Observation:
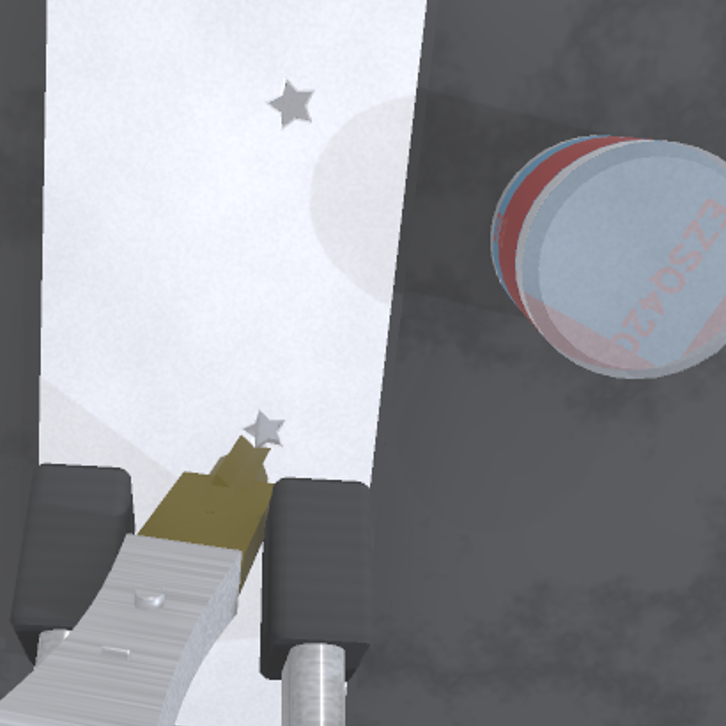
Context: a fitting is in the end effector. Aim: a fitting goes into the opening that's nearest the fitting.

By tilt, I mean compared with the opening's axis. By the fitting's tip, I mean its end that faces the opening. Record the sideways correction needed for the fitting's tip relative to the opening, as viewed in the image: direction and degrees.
Left, 5°
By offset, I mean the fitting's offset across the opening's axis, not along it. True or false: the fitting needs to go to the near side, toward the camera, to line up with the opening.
False
